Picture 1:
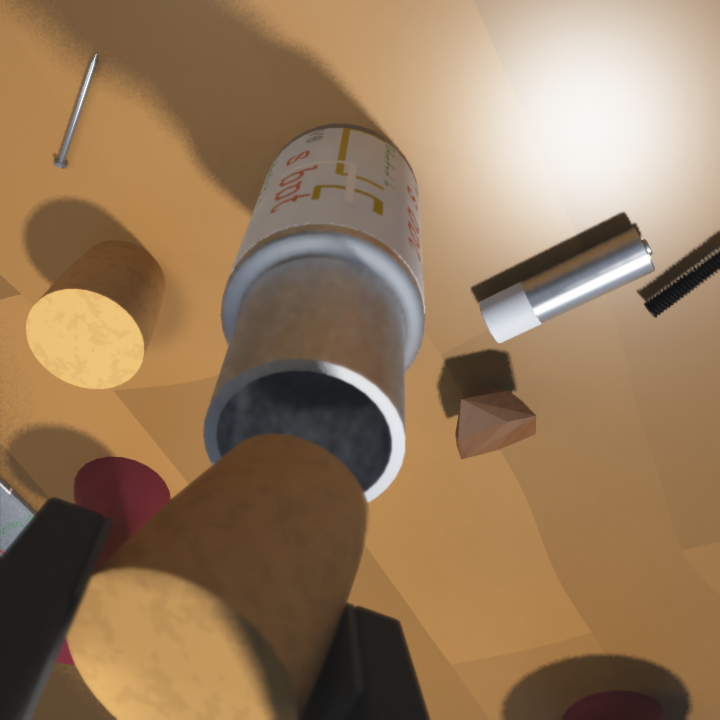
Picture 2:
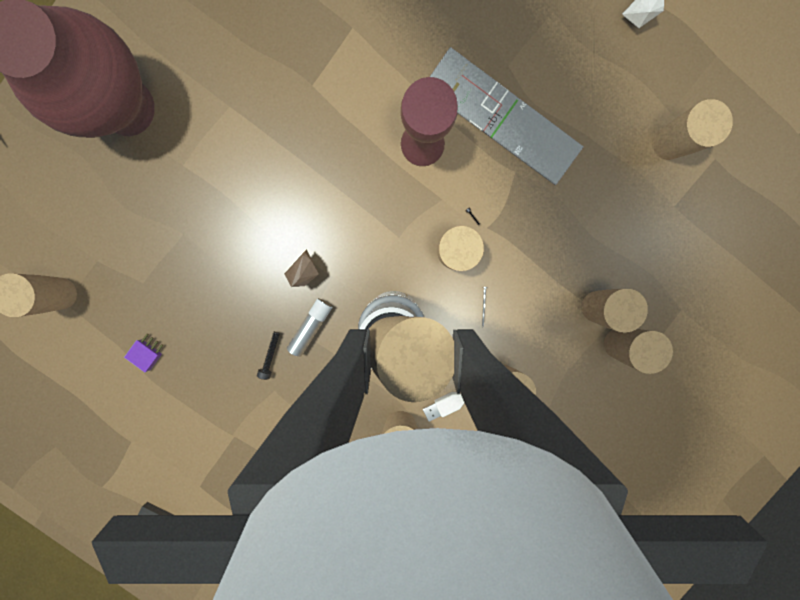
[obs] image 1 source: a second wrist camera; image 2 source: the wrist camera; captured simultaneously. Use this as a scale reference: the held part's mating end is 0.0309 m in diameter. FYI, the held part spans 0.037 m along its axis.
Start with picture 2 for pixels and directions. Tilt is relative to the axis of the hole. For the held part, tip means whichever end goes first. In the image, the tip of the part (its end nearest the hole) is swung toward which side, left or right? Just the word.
left
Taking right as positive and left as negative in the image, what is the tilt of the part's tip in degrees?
-18°
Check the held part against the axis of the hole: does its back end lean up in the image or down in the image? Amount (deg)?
up, 2°
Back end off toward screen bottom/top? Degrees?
Toward screen top, 2°
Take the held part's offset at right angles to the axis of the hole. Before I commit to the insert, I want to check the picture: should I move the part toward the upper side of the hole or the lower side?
Move it toward the lower side in the picture.
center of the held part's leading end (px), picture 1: (292, 505)
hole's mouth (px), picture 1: (304, 443)
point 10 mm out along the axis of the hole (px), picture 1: (298, 481)
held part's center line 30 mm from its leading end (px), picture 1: (203, 635)
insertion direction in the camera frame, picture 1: [0.04, -0.55, 0.83]
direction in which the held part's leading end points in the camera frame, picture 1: [0.33, -0.43, 0.84]
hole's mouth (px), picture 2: (391, 341)
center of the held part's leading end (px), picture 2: (390, 344)
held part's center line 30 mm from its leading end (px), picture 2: (412, 356)
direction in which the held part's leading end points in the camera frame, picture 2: [-0.31, -0.04, 0.95]
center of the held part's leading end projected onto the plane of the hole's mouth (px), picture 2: (391, 339)
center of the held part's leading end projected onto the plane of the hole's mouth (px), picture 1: (301, 447)
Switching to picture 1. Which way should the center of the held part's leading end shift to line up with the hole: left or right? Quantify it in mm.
0 mm
